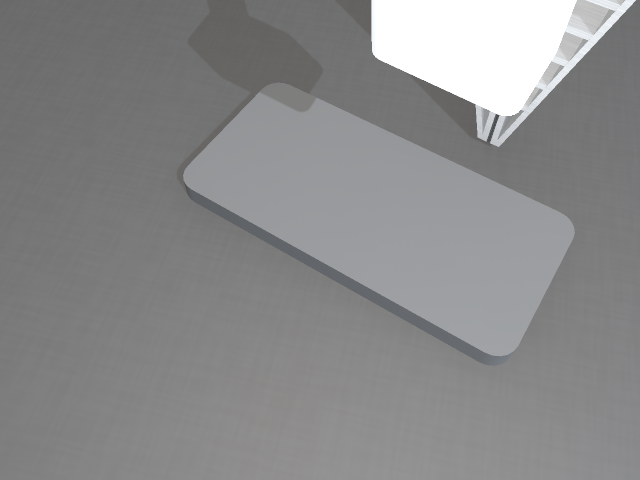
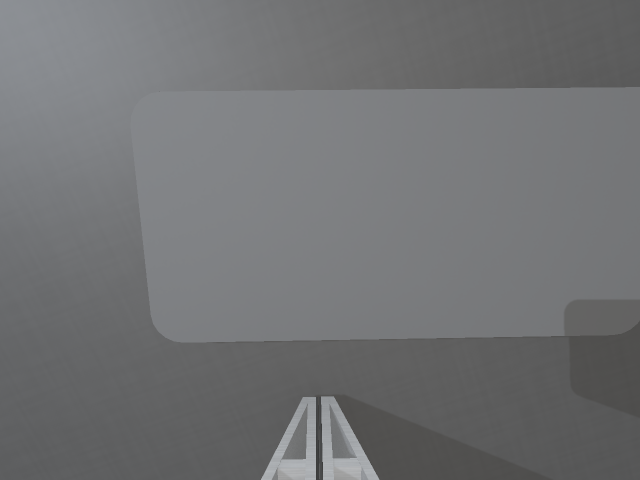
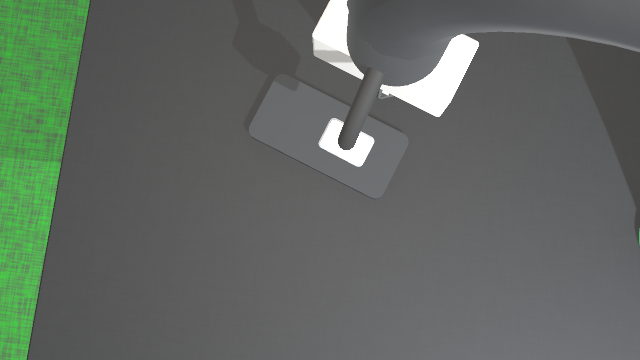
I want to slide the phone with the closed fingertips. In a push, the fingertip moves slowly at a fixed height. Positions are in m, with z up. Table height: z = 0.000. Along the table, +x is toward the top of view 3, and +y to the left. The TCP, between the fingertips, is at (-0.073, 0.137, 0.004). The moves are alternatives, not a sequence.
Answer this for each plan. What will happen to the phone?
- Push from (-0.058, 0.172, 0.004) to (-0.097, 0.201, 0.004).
It slides, and turns counterclockwise by about 20° (seen from above).
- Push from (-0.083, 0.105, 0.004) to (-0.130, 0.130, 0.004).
It slides, and turns clockwise by about 15° (seen from above).
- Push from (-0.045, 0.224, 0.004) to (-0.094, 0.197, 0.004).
It slides, and turns counterclockwise by about 15° (seen from above).
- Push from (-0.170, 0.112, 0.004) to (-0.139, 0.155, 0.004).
It slides along with almost no turn.
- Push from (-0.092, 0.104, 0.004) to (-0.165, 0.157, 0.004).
It slides, and turns clockwise by about 40° (seen from above).
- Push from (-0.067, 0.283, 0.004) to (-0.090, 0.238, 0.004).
It slides along with almost no turn.
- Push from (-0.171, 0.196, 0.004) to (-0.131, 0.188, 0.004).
It slides along with almost no turn.
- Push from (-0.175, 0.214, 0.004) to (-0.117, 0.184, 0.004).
It slides along with almost no turn.
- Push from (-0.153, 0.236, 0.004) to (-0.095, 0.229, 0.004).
It slides, and turns clockwise by about 25° (seen from above).
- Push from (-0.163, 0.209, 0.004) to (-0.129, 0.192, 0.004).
It slides along with almost no turn.
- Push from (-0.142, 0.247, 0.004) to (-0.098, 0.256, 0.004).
It slides, and turns clockwise by about 15° (seen from above).
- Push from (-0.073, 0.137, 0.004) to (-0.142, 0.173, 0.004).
It slides, and turns clockwise by about 35° (seen from above).
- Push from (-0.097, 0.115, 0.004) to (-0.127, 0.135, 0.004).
It slides, and turns clockwise by about 15° (seen from above).
